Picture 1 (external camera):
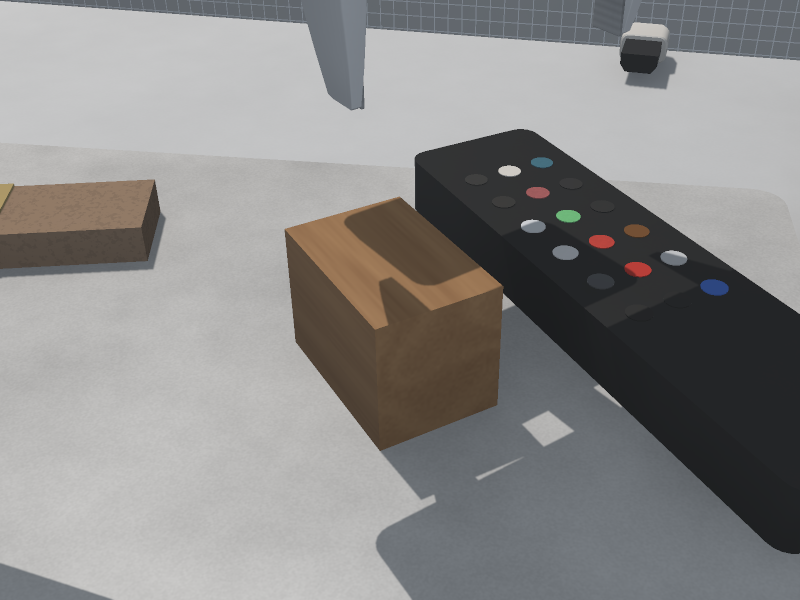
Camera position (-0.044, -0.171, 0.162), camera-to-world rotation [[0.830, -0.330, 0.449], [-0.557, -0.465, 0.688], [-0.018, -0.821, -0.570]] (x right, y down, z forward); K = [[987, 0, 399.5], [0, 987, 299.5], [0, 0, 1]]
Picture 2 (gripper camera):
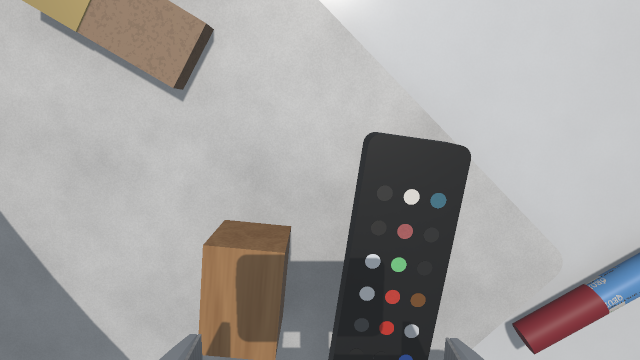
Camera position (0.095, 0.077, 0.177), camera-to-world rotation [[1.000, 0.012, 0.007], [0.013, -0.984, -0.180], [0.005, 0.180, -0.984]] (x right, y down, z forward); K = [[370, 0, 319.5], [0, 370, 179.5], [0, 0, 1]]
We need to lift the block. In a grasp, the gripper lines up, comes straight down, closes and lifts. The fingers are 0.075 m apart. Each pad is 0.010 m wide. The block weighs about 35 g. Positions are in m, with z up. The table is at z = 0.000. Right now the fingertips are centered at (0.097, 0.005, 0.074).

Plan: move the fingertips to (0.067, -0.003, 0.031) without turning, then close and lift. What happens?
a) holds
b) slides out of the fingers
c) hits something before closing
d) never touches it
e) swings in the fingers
a

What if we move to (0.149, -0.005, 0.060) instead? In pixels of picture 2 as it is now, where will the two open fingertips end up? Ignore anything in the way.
(362, 350) and (574, 353)
